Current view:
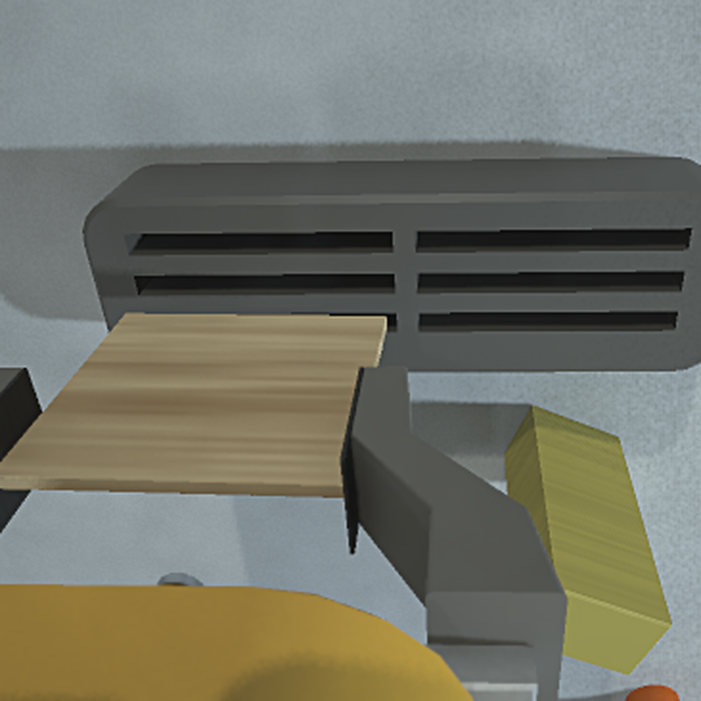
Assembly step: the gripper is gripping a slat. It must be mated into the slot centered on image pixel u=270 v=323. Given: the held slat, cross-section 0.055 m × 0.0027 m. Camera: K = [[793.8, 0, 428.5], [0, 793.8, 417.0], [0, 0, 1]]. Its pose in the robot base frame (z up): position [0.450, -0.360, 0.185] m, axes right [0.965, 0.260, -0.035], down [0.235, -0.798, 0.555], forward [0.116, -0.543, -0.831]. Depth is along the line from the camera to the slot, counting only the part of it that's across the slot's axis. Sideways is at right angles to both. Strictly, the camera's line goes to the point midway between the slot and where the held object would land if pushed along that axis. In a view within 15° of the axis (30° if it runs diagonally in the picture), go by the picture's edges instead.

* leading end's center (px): (255,320)
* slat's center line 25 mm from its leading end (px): (221,383)
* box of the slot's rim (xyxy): [143, 312, 397, 333]
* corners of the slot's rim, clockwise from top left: (143,314), (396,312), (397,332), (147,333)
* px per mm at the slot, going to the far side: 3.9
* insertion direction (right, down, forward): [0.03, -0.55, 0.83]
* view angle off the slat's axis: 32°
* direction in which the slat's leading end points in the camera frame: [0.07, -0.57, 0.82]
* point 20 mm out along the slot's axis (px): (250,368)
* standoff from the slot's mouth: 11.5 mm
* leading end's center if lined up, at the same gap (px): (259,347)
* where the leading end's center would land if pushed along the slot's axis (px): (266,296)
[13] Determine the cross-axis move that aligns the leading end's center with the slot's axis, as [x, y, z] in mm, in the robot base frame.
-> [1.8, -6.3, 0.0]
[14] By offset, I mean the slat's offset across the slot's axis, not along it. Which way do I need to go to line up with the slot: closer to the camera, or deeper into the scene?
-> Deeper into the scene.
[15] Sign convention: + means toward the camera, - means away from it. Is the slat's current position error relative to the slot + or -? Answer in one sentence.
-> The error is +.
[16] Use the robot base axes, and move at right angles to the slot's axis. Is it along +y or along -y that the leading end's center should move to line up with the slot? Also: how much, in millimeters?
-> 6.3 mm -y
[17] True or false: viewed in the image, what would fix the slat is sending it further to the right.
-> True
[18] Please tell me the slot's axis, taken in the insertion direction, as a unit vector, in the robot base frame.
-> [0.00, 0.00, -1.00]
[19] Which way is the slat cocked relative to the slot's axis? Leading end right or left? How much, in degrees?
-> 1° right
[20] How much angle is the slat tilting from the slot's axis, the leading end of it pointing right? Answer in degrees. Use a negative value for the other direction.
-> 1
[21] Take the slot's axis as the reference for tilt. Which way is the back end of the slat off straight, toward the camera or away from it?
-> Away from the camera, by 2°.
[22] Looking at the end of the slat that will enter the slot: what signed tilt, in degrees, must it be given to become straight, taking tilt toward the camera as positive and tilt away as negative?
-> -2°
